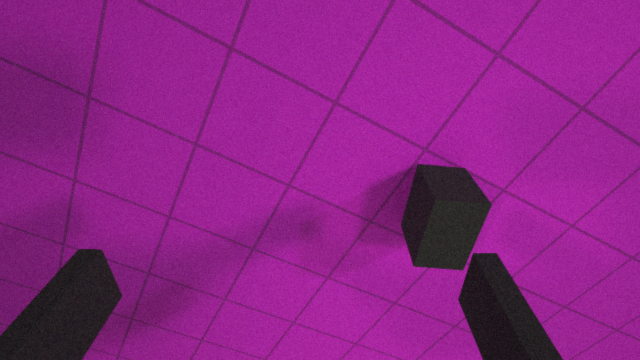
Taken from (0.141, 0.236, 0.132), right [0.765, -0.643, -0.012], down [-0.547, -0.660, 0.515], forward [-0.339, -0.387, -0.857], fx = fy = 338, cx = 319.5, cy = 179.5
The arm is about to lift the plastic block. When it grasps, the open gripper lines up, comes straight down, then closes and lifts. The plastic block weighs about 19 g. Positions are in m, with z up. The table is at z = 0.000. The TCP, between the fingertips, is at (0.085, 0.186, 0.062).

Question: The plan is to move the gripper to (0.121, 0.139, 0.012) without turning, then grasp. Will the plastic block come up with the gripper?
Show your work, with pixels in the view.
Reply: Open fingertips: (314, 209) and (550, 211)
Their height above the table: 0.012 m
Way in: clear.
The fingers overlap it by 0.016 m from their tips.
Width at the pads: 0.021 m
Once gripped, the pads press on it head-on.
Weight: about 19 g
Center of mass: (440, 216), 0.001 m horizontally from the middle of where it's gripped
The pads can hold that.
Answer: Yes

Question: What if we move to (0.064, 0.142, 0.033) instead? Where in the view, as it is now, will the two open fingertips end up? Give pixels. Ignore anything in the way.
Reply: (210, 300) and (445, 303)

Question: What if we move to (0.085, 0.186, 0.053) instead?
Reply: (128, 251) and (454, 255)
